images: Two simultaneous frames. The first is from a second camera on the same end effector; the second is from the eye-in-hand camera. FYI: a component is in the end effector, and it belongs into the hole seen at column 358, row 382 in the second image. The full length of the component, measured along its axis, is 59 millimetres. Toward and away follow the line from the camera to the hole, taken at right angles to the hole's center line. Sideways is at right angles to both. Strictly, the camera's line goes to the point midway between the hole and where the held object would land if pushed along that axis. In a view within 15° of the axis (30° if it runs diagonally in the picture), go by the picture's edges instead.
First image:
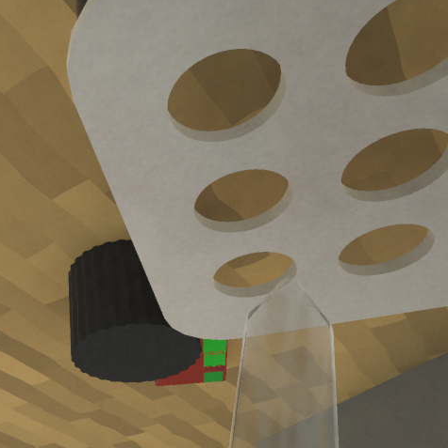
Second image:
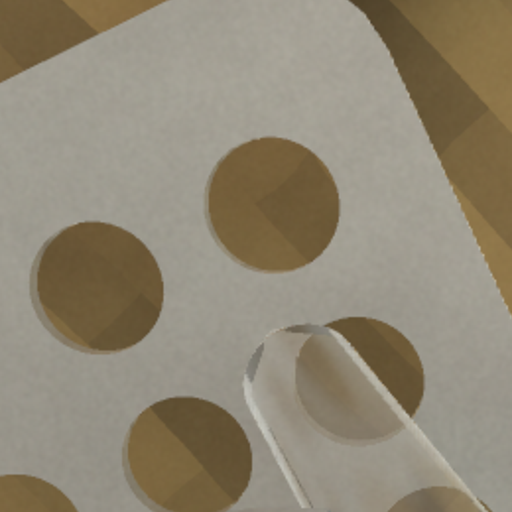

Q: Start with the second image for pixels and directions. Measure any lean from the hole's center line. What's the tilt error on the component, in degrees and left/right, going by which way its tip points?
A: 22° left
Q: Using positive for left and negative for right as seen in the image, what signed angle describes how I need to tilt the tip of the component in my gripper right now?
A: -22°
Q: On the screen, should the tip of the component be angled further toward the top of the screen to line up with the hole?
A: No
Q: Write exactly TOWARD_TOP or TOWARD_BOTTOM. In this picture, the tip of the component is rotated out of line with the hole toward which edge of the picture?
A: TOWARD_TOP
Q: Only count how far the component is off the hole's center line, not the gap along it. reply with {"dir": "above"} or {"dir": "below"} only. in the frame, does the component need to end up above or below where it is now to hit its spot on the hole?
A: {"dir": "below"}
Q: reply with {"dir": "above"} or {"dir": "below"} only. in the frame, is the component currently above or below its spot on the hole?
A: {"dir": "above"}
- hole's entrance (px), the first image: (242, 202)
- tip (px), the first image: (289, 284)
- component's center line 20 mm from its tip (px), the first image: (284, 404)
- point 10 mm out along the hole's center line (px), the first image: (261, 261)
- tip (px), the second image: (277, 341)
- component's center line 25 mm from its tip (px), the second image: (362, 470)
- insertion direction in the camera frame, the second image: [0.00, -0.19, 0.98]
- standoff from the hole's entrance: 9.3 mm
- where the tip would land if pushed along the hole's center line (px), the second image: (293, 323)
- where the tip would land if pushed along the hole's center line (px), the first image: (270, 231)
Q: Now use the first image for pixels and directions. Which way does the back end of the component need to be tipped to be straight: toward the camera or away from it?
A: The back end needs to be tipped away from the camera.
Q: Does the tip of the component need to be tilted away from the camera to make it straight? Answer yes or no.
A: no
